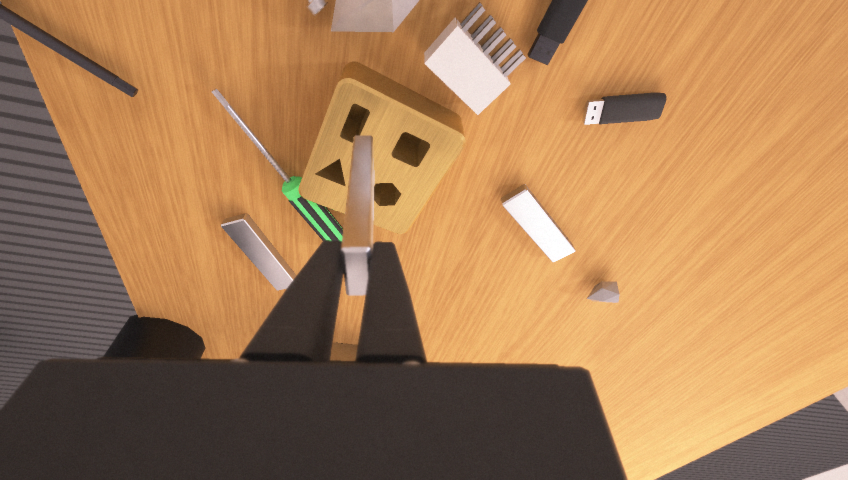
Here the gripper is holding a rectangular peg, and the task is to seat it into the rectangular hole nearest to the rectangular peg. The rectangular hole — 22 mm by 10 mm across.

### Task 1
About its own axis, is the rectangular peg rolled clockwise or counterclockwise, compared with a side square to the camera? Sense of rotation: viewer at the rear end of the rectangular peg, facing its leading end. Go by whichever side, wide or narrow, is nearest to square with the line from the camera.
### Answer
Counterclockwise
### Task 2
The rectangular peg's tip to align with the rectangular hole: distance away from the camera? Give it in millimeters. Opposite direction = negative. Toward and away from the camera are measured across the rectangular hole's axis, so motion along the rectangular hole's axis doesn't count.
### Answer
6
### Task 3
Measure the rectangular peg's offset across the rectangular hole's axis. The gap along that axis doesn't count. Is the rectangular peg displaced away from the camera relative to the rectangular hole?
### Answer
No
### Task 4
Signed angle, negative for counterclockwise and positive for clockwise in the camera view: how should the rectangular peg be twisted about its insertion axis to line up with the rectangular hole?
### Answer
25°
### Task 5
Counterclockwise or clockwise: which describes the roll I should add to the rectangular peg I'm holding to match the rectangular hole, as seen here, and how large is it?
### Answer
Clockwise, 25°.
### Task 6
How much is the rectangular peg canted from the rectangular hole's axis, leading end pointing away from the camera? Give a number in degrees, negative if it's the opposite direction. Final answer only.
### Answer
4
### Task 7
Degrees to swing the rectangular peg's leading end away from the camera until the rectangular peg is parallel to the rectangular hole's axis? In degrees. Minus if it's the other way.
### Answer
-4
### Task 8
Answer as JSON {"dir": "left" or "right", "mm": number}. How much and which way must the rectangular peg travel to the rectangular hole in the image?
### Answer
{"dir": "left", "mm": 8}
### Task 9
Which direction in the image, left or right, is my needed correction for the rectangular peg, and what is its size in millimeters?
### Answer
Left, 8 mm
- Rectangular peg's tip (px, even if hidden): (364, 155)
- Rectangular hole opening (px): (354, 124)
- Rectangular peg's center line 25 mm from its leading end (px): (362, 183)
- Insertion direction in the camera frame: [-0.01, -0.68, 0.74]
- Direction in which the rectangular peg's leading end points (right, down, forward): [-0.09, -0.64, 0.77]
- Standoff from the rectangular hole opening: 39 mm
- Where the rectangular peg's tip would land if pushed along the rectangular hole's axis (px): (371, 118)
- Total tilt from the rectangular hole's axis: 5°
